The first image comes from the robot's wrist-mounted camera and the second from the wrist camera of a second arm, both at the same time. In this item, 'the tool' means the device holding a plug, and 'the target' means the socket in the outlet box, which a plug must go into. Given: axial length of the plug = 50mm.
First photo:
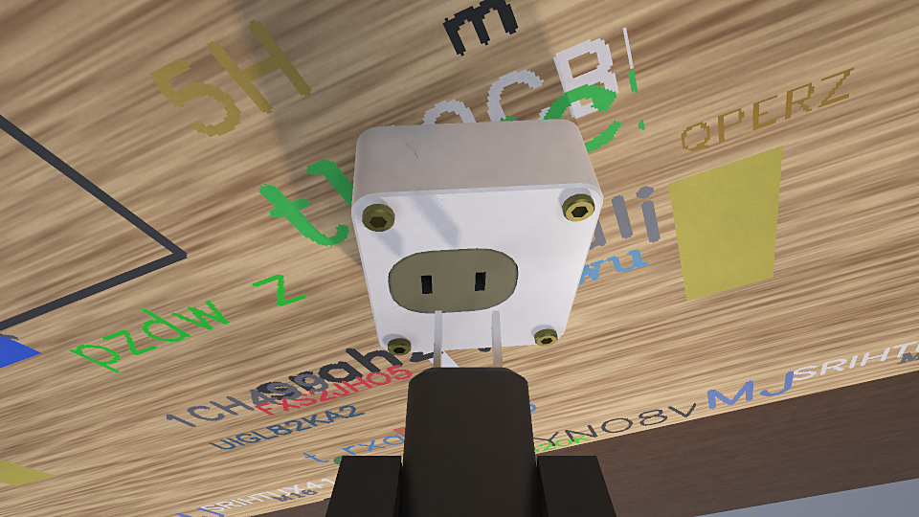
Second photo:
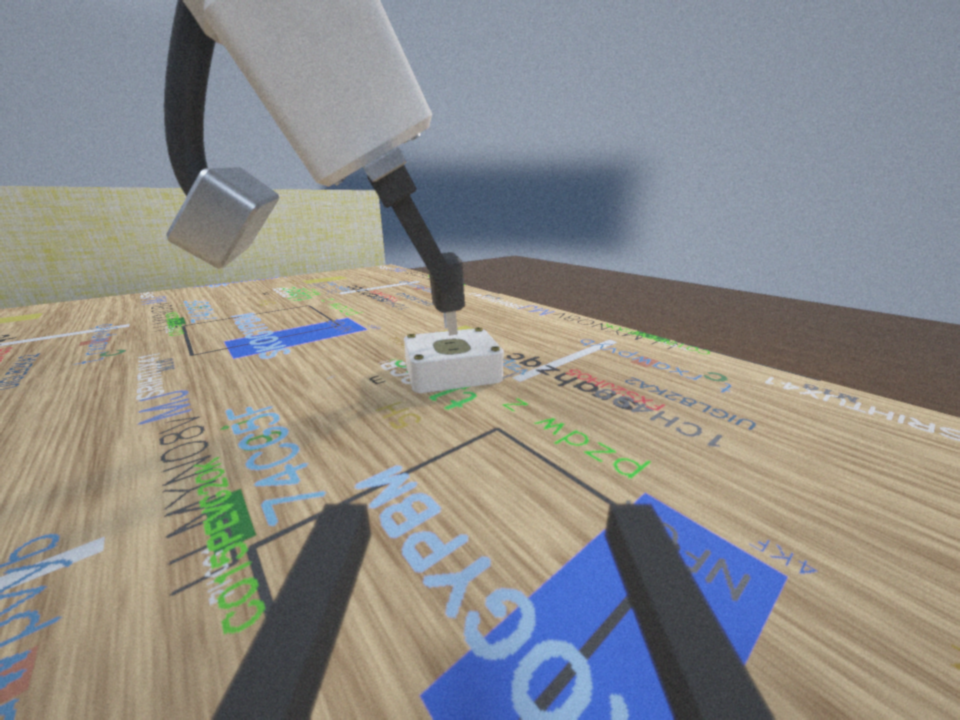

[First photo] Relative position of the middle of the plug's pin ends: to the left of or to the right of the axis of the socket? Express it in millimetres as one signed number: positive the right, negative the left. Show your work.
Leading end at (467, 318), socket at (453, 283)
Gap along the axis ≈ 9.7 mm
Pushed straight in, it lands at (463, 283)
Its miss has a component of 9.9 px to the right
Scale that way ≈ 4.21 px/mm
Offset = 9.9 / 4.21 = 2.4 mm
Answer: +2.4
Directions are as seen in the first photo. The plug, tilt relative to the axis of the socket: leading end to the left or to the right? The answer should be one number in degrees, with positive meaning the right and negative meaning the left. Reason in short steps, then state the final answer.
Leading end at (467, 318)
30 mm back along its center line: (468, 446)
If it were straight, that would be at (480, 450)
The difference has a component of 11.3 px to the left
At about 5.3 px/mm, that's 11.3 / 5.3 = 2.1 mm
Its tail end leans asin(2.1 / 30) = 4° that way, so its leading end points to the right
Answer: +4
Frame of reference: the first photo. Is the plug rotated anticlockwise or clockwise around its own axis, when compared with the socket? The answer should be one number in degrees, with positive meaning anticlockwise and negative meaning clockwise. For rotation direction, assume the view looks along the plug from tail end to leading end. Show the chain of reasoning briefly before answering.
Across its leading end, its midline runs from (435, 318) to (498, 318)
Matched to the socket, that would run from (435, 317) to (498, 318)
So it's rolled about 0°
Answer: 0
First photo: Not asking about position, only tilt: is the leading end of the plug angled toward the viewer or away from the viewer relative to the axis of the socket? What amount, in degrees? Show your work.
If it were straight, the plug would be seen about 57° from end-on
It's seen about 53° from end-on
Its tail end leans 57 - 53 = 4° toward the viewer, so its leading end points away from the viewer
Answer: away, 4 deg
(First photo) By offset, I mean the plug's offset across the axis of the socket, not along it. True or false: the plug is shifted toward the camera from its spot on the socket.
False
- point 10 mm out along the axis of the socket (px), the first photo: (456, 318)
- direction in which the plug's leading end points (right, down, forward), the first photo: [0.00, -0.72, 0.69]
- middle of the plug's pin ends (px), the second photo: (451, 331)
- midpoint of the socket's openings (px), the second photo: (451, 346)
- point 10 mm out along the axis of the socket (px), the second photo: (451, 332)
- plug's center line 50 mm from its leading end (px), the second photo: (444, 256)
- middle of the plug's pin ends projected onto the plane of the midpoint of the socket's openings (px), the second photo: (451, 344)
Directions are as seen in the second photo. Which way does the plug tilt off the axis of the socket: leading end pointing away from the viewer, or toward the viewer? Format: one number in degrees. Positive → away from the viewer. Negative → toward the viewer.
+5
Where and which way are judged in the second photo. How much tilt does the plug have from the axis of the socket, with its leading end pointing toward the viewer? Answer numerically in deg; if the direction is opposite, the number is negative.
-5
